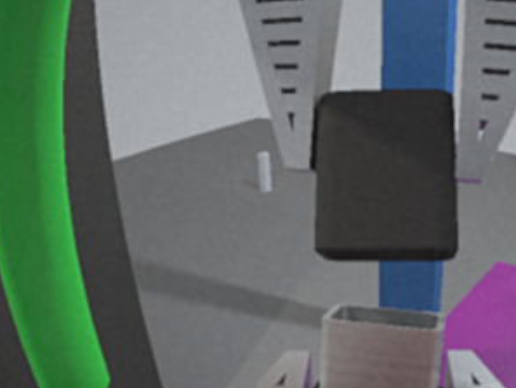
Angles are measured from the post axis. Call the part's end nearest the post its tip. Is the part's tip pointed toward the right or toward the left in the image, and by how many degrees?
Toward the right, 4°
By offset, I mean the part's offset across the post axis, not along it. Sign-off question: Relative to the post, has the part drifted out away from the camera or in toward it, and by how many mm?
Out away from the camera, 4.6 mm
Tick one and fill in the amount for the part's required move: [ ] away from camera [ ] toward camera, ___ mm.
Toward camera, 4.6 mm
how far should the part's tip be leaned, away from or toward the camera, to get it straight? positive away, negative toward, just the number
+16°
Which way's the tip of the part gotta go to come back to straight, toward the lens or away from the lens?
Away
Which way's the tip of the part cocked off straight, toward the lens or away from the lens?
Toward
